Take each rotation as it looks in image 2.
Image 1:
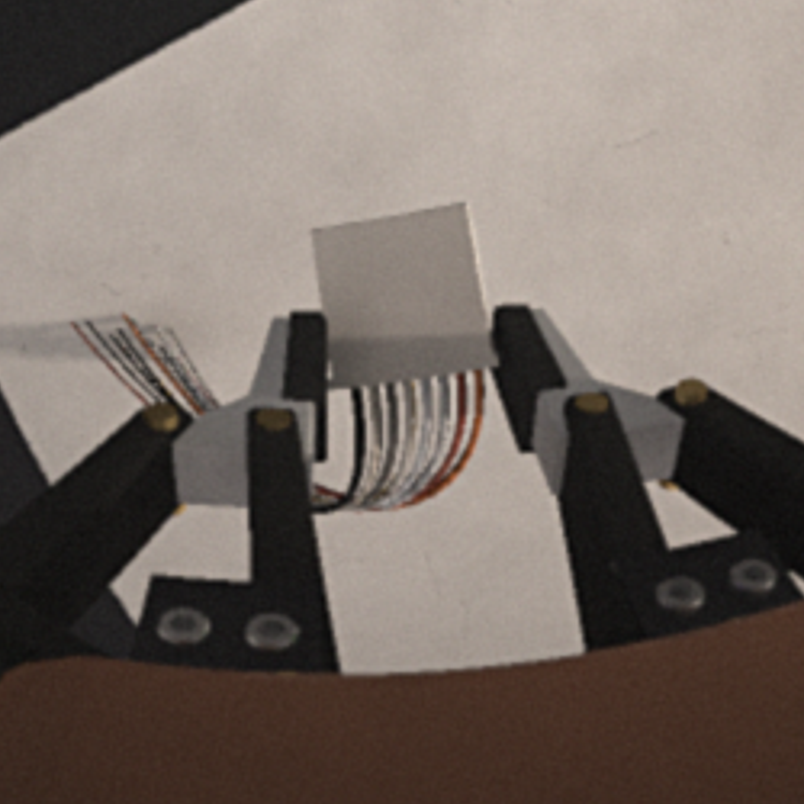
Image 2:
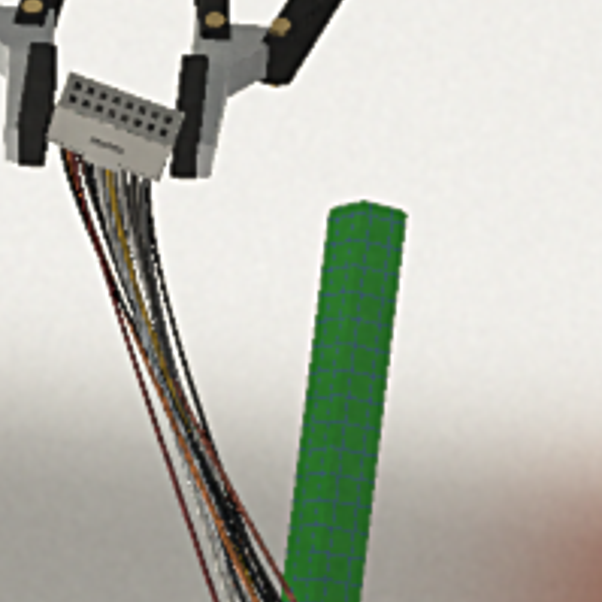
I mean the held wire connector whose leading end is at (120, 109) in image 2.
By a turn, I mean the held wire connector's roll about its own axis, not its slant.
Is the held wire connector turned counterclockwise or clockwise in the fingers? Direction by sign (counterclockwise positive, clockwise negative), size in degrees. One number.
-14
